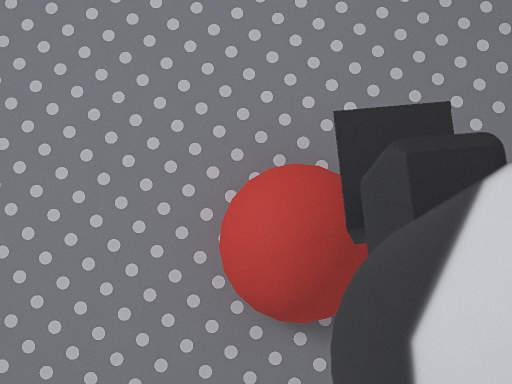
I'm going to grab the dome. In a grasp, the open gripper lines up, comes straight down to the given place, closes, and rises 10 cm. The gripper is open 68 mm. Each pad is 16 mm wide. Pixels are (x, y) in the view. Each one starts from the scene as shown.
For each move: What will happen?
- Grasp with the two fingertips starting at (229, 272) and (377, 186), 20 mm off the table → It slips out of the fingers as they lift.
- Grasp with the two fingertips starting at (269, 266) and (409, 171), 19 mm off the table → A finger hits the dome on the way in.
